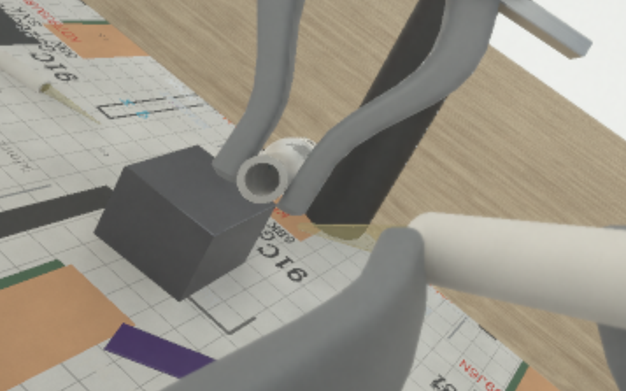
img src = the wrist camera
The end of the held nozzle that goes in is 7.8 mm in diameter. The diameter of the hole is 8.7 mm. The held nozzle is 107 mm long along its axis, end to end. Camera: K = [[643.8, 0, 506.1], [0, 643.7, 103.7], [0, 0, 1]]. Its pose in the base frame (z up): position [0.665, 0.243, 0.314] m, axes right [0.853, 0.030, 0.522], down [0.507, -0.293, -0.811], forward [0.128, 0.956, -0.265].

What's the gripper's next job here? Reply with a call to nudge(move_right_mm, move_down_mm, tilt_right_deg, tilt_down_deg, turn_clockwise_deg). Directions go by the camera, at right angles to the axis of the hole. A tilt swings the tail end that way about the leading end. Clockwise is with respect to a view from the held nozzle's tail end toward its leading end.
nudge(-10.4, -11.0, -30, 2, 0)

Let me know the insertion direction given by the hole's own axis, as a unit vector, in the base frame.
[-0.06, 0.90, -0.42]

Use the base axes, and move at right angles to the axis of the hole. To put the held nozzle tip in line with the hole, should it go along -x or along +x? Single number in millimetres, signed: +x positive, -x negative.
-14

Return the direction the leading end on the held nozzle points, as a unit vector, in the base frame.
[-0.47, 0.65, -0.60]
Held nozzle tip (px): (300, 226)
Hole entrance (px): (262, 179)
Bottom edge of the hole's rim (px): (262, 196)
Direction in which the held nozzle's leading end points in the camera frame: [-0.69, 0.06, 0.72]
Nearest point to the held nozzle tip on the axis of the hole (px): (256, 182)
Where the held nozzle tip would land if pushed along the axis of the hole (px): (303, 220)
